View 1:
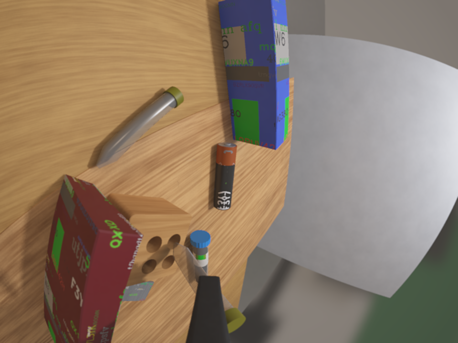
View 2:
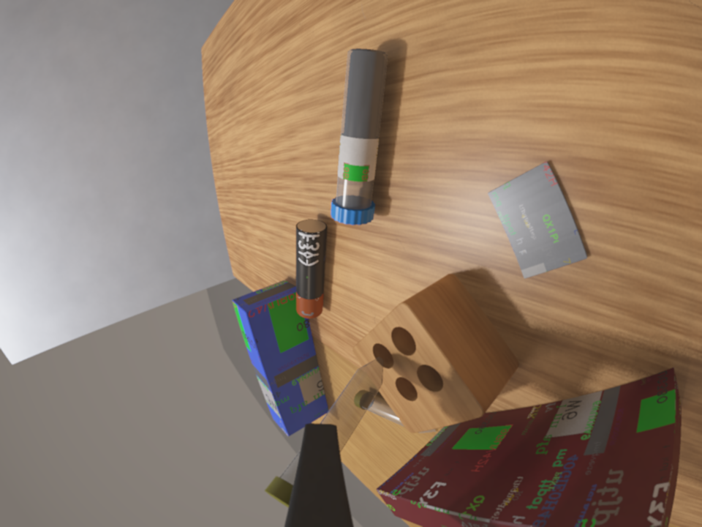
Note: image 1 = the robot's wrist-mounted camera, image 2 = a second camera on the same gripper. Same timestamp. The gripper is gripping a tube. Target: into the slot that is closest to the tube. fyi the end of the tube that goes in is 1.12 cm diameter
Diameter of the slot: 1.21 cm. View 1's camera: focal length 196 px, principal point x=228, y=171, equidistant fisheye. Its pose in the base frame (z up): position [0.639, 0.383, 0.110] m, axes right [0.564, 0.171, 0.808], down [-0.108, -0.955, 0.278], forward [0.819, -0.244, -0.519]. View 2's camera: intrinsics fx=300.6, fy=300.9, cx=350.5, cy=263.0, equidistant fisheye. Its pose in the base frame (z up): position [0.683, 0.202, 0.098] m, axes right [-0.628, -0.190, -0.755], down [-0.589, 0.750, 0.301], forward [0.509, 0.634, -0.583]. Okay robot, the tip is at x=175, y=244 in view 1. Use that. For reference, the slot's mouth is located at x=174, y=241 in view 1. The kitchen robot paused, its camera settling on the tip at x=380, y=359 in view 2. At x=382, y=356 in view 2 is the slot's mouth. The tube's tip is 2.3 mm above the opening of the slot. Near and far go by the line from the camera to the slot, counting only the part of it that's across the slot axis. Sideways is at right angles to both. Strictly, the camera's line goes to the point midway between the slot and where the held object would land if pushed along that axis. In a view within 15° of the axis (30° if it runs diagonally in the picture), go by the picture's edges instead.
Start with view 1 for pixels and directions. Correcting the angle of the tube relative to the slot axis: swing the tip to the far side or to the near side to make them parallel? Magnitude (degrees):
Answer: 14.1 degrees to the near side
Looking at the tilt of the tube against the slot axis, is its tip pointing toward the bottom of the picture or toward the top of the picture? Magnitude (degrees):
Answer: 15.5 degrees up
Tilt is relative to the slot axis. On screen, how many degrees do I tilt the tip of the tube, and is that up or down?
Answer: 15.5°, down
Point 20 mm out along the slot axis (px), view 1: x=195, y=257
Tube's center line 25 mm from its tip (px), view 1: x=191, y=269
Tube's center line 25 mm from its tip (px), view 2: x=350, y=407
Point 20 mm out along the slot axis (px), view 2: x=345, y=380
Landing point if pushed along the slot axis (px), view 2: x=384, y=357
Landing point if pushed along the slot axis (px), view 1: x=173, y=242
